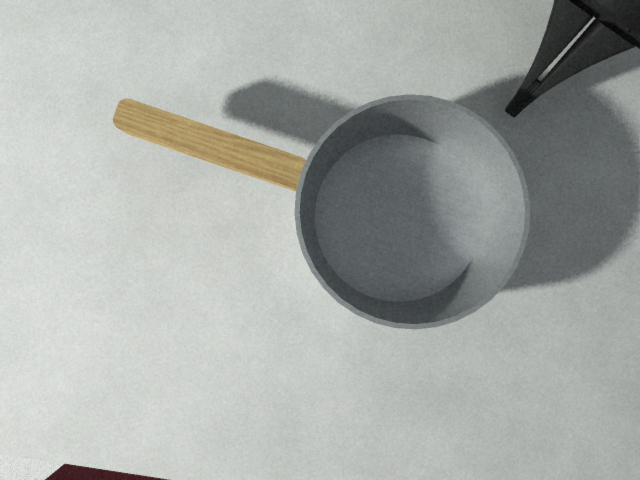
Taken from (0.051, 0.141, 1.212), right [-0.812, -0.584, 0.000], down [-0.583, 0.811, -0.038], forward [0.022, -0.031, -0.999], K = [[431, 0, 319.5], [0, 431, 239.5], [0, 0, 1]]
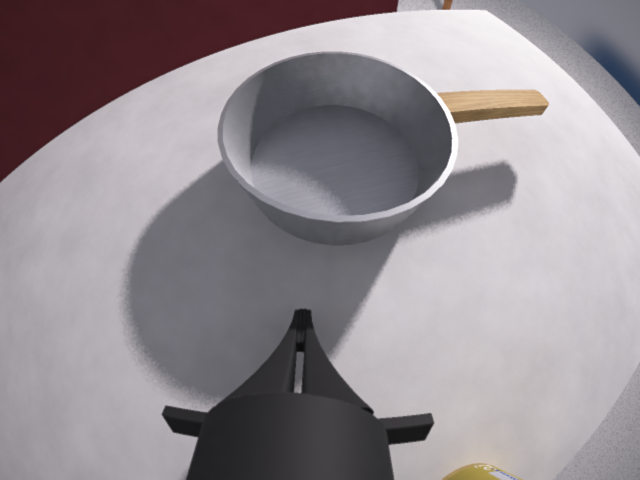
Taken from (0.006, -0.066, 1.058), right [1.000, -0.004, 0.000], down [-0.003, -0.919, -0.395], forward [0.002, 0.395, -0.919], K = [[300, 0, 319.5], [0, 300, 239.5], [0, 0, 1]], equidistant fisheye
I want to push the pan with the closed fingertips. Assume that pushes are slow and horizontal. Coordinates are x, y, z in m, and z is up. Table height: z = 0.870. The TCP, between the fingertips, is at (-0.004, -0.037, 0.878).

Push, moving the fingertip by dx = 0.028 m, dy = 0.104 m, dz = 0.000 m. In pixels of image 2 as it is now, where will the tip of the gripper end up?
(343, 170)

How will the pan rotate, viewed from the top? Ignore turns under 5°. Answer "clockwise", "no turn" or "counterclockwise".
no turn

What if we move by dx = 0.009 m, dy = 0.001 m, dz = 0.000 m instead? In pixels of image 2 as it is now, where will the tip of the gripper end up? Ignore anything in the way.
(317, 312)

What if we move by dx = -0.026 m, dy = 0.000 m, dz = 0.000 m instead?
(261, 312)

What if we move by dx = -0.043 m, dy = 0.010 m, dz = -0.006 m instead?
(237, 298)
